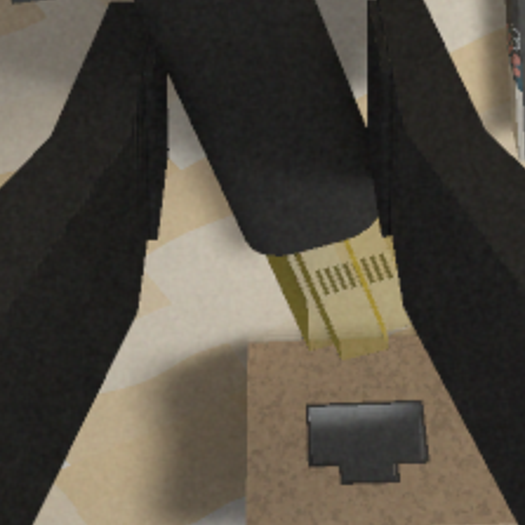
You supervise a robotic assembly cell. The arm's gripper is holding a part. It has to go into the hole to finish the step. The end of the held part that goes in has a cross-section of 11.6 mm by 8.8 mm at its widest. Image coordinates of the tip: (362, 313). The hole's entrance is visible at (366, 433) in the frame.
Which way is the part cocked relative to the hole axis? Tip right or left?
right
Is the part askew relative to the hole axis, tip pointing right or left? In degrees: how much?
right, 16 degrees
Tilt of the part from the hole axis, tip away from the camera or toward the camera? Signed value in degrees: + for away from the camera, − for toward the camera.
-1
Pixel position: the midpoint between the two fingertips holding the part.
(267, 75)
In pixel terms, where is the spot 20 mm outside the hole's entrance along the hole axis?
(362, 297)
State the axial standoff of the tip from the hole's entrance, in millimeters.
17.5 mm
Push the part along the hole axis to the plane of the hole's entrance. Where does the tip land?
(366, 431)
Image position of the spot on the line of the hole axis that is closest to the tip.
(362, 315)
